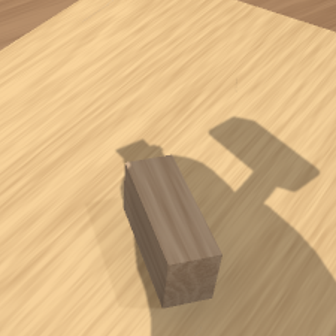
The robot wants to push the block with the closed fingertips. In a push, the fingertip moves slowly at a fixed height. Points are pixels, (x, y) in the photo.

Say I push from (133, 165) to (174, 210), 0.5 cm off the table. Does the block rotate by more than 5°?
Yes
